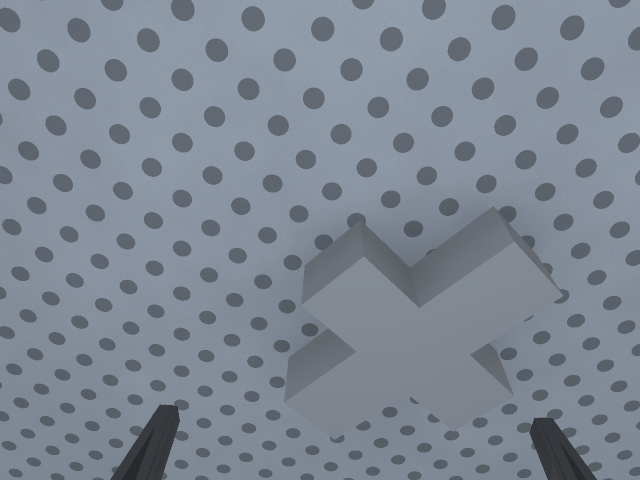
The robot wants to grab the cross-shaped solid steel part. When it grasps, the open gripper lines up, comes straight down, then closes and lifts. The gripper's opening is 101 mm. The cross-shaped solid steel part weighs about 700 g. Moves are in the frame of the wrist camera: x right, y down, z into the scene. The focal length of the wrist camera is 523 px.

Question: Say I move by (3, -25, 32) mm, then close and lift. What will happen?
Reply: It's held firmly, and lifts cleanly.

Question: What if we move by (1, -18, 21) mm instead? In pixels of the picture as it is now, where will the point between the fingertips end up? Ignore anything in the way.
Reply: (352, 342)
